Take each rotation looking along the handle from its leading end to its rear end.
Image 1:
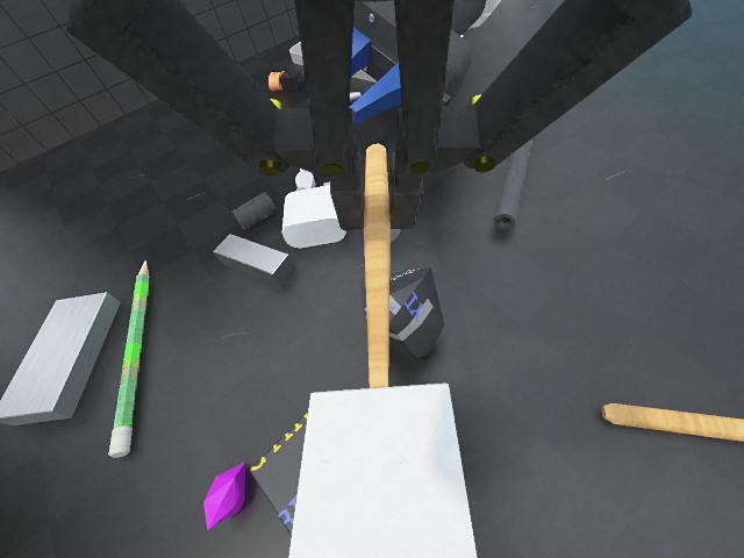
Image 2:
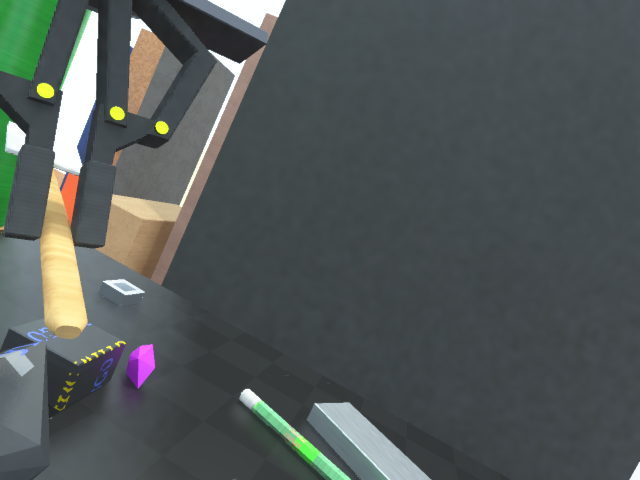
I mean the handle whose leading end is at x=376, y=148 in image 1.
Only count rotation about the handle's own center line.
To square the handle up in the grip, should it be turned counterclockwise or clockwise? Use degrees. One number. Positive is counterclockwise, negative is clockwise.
8

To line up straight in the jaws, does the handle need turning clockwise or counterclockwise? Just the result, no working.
counterclockwise
